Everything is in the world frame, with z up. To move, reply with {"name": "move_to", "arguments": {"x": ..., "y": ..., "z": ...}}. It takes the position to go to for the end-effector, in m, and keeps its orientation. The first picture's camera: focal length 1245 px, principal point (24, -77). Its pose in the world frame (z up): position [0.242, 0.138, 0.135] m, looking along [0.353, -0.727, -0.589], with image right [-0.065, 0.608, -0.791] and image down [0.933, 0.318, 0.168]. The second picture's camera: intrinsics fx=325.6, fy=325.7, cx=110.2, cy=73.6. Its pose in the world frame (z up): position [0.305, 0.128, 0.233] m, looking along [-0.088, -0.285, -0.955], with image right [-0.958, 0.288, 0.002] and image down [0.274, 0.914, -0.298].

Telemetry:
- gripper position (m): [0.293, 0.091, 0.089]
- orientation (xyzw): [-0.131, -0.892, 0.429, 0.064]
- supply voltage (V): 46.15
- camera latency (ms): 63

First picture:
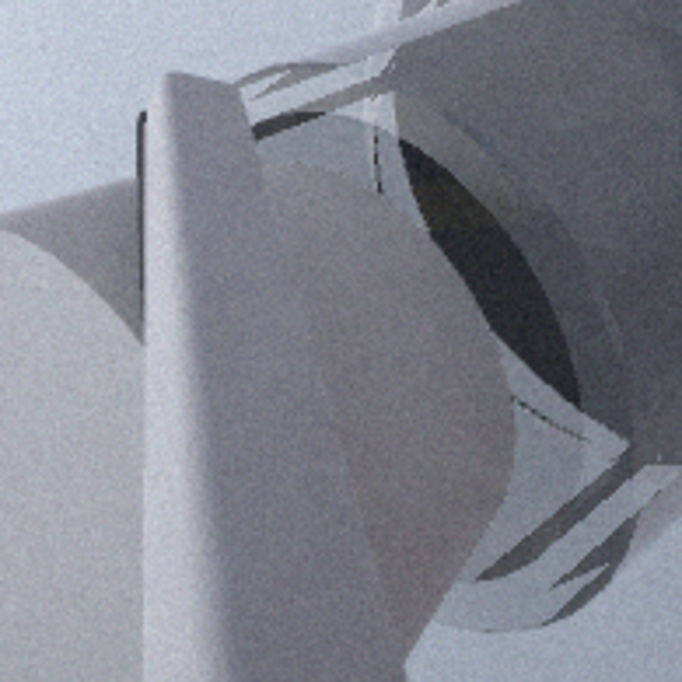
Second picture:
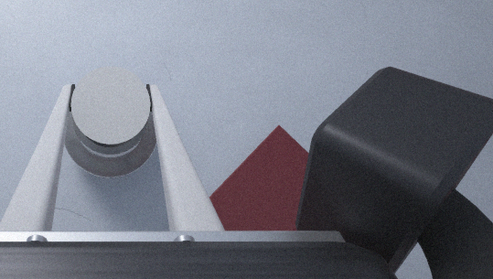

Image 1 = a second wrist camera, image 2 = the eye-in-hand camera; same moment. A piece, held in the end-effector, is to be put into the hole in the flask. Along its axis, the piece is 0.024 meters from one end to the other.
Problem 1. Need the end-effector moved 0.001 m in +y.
{"name": "move_to", "arguments": {"x": 0.293, "y": 0.092, "z": 0.089}}

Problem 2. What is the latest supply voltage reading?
46.15 V
